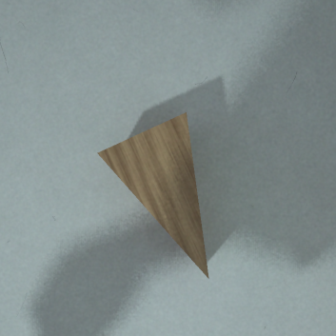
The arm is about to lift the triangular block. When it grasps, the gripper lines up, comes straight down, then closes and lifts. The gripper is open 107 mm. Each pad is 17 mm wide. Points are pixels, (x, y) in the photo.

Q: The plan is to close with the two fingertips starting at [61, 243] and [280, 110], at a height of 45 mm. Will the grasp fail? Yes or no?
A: Yes
